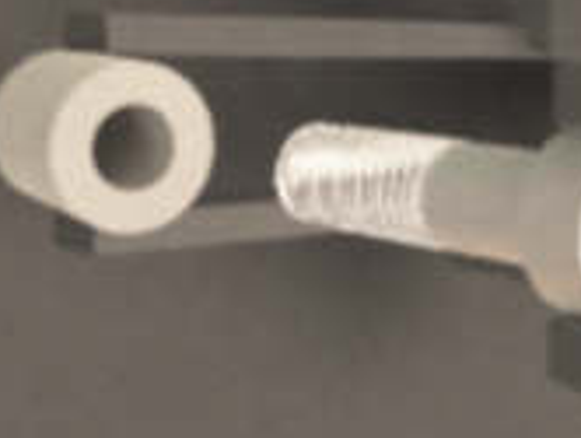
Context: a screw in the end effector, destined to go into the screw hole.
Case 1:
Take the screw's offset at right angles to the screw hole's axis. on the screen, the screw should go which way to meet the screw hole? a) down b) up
a
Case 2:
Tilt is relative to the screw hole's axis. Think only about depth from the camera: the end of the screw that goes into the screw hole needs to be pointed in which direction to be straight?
Away from the camera
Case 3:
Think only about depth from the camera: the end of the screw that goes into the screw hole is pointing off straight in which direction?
Toward the camera
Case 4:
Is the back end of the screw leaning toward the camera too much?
No
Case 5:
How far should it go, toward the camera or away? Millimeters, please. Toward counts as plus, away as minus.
+7.5 mm
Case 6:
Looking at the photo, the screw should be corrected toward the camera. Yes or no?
Yes
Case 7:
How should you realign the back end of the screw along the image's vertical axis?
Tilt it down
